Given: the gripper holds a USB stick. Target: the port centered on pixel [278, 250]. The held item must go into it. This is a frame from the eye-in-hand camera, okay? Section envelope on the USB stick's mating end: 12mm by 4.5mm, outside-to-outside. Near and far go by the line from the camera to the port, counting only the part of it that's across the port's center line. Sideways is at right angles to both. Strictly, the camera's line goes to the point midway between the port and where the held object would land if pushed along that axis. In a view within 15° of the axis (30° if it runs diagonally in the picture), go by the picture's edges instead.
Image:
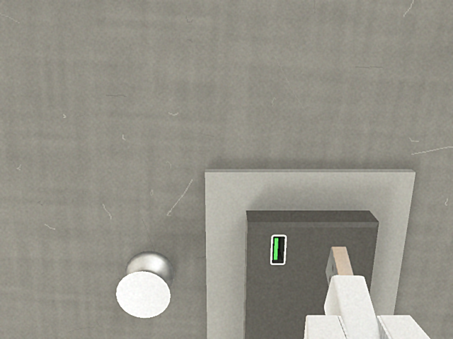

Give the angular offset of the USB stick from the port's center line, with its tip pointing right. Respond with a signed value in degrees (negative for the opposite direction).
9
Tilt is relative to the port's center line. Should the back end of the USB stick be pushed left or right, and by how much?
Right, 9°
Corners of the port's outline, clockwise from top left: (272, 236), (285, 236), (283, 263), (271, 263)
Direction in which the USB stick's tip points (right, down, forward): [0.02, -0.63, 0.77]
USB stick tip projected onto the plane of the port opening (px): (311, 212)
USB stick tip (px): (335, 259)
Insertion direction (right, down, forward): [0.00, -0.32, 0.95]
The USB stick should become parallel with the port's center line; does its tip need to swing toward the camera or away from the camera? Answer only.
Away
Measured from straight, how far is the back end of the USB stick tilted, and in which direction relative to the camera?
19°, away from the camera
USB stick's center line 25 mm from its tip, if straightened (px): (360, 308)
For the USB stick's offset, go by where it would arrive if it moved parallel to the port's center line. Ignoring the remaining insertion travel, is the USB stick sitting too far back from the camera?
No.
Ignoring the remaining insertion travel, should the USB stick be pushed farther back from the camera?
Yes.
